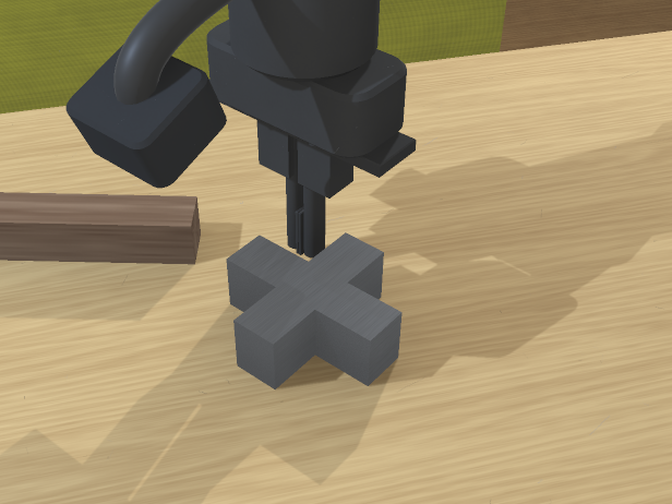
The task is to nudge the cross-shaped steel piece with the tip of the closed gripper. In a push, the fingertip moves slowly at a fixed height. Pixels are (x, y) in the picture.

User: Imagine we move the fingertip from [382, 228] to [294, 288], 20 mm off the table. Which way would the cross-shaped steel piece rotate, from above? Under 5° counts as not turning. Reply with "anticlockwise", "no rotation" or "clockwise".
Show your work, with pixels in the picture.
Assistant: In the picture, it goes mostly left.
The center of mass is at [311, 308]. Projected to the push's height, it's at [311, 295].
The push's line passes above the center of mass.
Pushing left, above the center of mass, turns it counterclockwise.
Answer: anticlockwise
